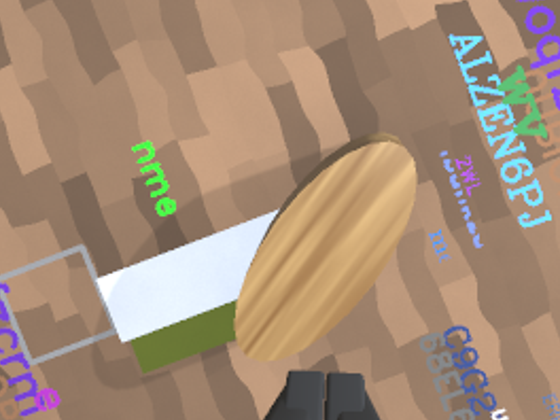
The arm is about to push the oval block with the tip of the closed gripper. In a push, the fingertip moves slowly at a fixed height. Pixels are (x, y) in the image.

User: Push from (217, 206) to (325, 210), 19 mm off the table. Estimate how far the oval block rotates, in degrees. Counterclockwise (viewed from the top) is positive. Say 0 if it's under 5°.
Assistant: -26
